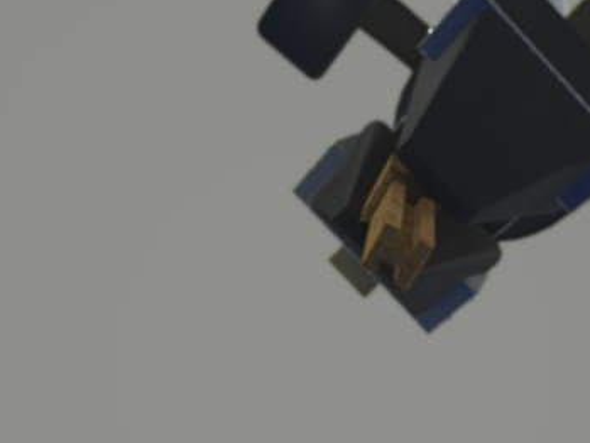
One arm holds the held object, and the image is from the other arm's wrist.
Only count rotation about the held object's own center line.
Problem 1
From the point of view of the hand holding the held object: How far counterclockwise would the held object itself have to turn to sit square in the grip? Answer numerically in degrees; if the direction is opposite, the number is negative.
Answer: 14

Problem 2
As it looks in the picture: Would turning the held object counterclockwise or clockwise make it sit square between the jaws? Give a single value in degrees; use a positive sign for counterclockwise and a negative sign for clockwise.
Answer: -14
